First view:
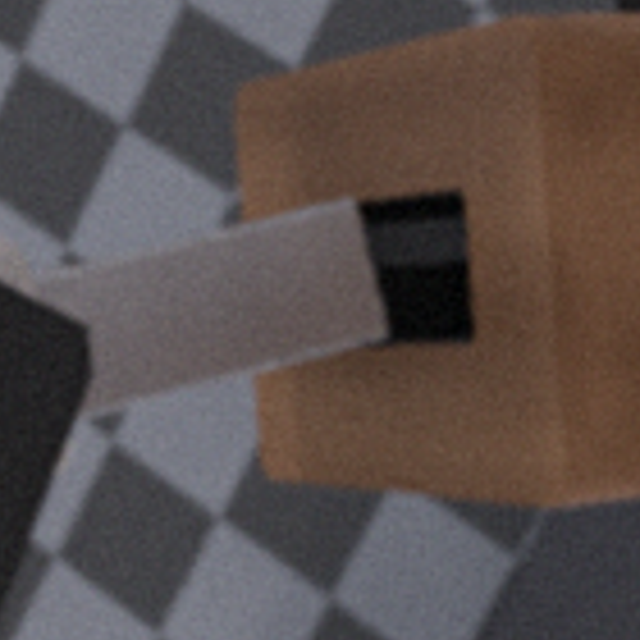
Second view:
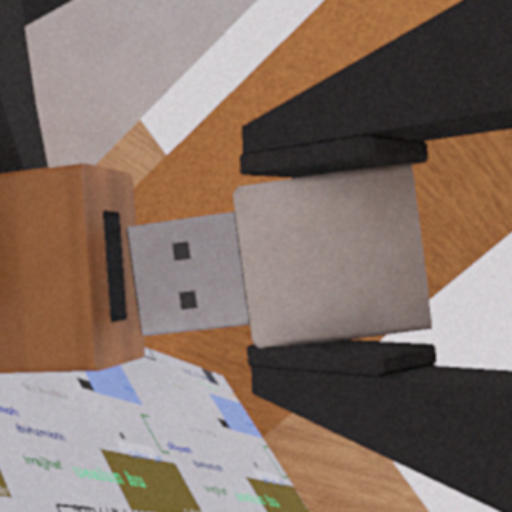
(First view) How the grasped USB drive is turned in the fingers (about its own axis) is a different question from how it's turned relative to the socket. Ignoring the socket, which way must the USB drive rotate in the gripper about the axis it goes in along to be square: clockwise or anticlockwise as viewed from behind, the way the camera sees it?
clockwise
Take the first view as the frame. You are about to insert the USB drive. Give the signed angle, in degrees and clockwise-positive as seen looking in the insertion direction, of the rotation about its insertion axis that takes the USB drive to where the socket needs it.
+5°
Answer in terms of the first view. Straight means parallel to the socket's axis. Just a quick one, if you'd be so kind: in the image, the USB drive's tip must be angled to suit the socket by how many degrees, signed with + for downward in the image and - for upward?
+9°
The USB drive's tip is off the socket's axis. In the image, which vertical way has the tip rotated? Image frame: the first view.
Up
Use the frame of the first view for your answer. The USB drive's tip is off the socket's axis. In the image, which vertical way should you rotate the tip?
Down
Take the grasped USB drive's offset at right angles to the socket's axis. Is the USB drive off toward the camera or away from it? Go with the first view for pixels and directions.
away
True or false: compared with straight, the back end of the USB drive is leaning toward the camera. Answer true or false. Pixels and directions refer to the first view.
true
